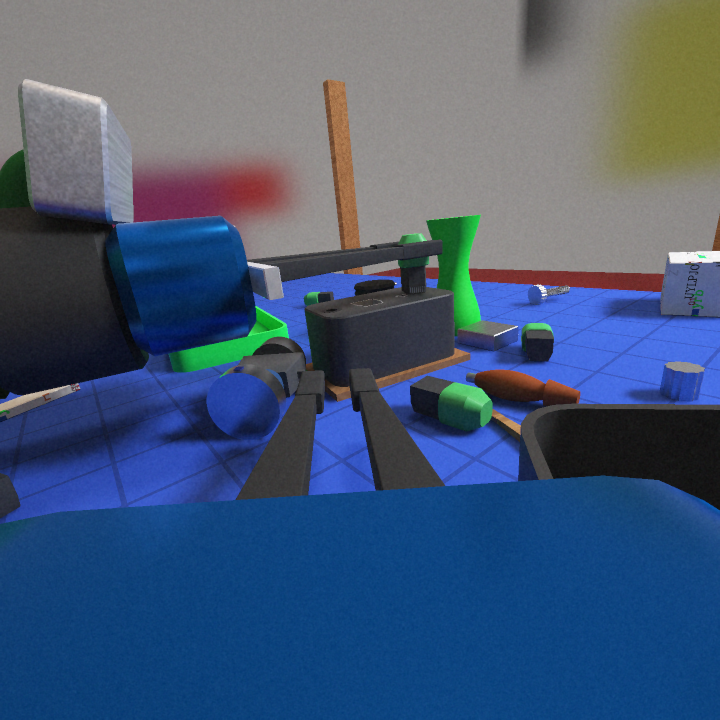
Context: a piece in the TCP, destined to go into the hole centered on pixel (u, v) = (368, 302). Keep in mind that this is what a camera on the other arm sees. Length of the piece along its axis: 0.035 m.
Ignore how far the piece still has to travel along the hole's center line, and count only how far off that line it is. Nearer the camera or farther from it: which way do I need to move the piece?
Nearer the camera.
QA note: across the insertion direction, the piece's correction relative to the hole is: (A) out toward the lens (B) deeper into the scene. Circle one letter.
A
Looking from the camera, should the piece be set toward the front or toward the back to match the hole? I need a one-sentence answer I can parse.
It should be set toward the front.
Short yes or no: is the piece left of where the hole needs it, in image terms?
No
